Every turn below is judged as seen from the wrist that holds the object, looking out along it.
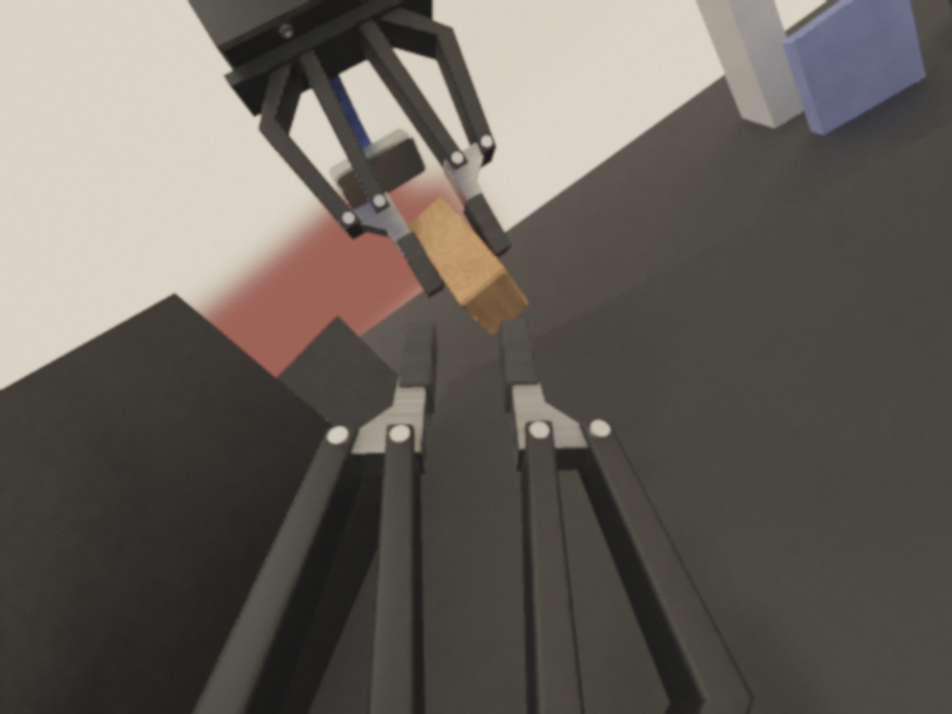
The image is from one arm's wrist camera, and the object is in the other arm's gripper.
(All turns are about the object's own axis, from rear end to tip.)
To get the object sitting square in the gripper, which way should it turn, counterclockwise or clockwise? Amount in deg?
counterclockwise, 15 degrees

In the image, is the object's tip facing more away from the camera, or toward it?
toward

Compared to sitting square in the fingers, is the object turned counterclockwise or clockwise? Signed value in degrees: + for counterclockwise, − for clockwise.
-15
